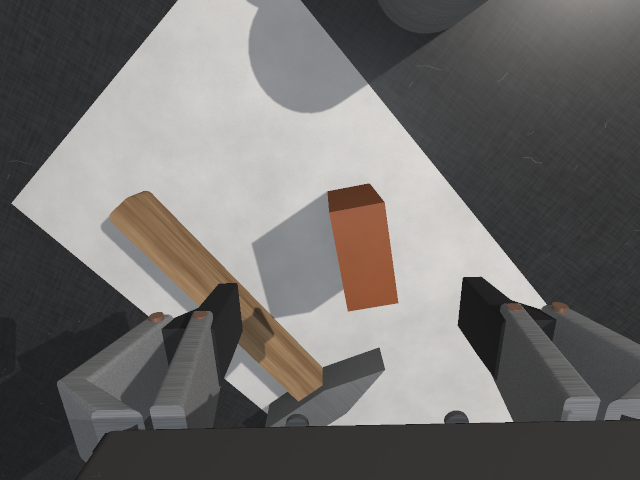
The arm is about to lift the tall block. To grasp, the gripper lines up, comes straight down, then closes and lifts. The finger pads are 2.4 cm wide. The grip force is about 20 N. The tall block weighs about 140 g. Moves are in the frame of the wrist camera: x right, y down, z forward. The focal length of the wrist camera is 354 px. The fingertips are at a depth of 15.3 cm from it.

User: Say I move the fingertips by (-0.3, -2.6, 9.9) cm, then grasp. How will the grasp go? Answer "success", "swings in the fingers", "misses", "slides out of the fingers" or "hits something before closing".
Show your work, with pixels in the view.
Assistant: Open fingertips: (267, 245) and (400, 241)
Their height above the table: 3.7 cm
Way in: clear.
The fingers overlap it by 3.2 cm from their tips.
Width at the pads: 3.3 cm
Once gripped, the pads press on it head-on.
Weight: about 140 g
Center of mass: (359, 242), 0.1 cm horizontally from the middle of where it's gripped
The pads can hold that.
Answer: success

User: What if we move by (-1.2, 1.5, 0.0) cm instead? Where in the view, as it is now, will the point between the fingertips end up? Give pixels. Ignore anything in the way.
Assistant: (321, 340)

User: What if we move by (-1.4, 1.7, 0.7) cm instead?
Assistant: (317, 340)

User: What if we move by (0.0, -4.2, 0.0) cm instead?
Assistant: (349, 208)

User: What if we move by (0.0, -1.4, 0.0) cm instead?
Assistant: (349, 273)

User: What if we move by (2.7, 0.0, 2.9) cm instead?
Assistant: (398, 294)

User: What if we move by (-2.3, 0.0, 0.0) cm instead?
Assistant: (296, 305)

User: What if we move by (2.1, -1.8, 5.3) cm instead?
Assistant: (377, 257)

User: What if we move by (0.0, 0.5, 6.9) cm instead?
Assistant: (339, 293)
